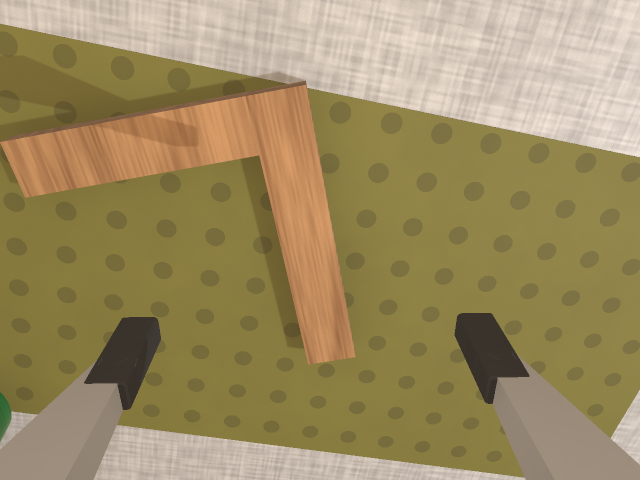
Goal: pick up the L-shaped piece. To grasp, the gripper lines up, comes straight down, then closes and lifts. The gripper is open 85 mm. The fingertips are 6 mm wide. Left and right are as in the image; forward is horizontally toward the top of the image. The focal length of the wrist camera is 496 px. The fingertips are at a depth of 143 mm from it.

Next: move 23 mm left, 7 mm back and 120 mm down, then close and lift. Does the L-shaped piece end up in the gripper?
Yes
